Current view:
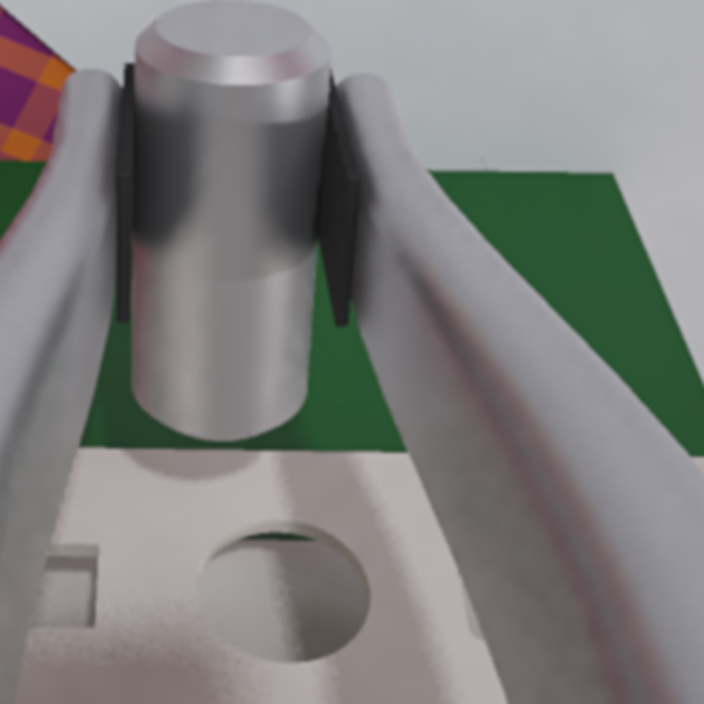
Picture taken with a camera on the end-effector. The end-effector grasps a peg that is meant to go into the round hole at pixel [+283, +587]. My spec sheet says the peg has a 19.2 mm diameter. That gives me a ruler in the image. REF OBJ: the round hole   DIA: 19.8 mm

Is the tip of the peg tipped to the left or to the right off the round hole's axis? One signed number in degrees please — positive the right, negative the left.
1
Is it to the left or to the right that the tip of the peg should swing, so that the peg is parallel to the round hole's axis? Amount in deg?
left, 1°
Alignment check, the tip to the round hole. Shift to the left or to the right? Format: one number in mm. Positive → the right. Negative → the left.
8.8
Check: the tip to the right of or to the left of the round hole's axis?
left
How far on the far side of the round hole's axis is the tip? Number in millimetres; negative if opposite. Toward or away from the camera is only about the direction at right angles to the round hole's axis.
7.3
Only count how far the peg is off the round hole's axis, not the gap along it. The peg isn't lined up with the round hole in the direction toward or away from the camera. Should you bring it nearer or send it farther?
Nearer
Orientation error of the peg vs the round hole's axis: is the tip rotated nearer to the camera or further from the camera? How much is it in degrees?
nearer, 9°
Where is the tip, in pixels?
(218, 397)
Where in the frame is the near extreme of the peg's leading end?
(212, 440)
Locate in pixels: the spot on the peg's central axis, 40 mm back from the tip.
(232, 62)
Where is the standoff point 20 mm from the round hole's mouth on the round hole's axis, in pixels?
(295, 466)
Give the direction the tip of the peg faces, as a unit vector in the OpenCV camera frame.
[-0.01, 0.91, 0.42]
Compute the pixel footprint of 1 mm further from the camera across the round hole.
7.2
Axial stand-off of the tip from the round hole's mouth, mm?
21.7 mm
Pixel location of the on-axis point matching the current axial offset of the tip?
(296, 455)
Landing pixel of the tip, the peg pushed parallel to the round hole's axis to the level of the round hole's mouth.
(211, 529)
